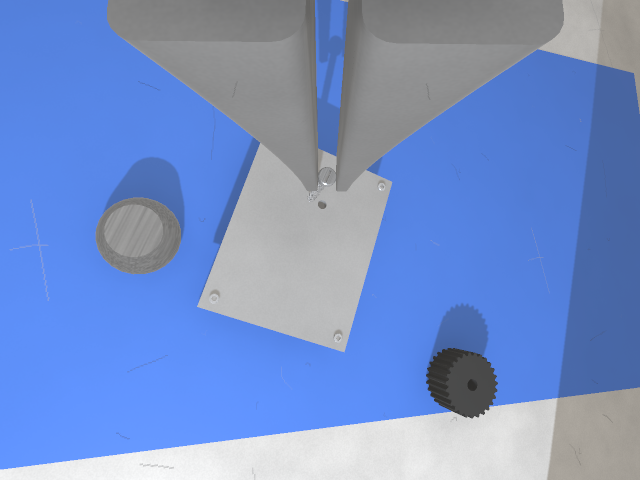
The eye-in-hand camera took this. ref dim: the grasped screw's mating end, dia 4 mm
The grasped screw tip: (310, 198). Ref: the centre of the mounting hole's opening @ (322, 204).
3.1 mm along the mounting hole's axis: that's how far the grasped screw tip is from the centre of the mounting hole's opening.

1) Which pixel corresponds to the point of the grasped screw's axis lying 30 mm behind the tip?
(326, 178)

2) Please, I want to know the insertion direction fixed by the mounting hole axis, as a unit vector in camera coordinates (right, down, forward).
[-0.30, 0.14, 0.94]

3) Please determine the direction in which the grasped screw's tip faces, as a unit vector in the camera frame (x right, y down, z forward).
[-0.23, 0.16, 0.96]

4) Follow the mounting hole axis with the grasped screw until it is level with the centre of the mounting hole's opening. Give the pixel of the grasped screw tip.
(309, 199)

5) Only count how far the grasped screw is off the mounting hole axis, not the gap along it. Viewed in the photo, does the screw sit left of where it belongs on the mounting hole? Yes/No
Yes

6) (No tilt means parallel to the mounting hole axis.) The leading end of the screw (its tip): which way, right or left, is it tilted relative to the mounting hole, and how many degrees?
Right, 4°

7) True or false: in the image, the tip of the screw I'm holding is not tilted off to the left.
True

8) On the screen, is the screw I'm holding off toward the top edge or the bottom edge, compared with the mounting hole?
top

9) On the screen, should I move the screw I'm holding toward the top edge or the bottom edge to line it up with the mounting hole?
bottom
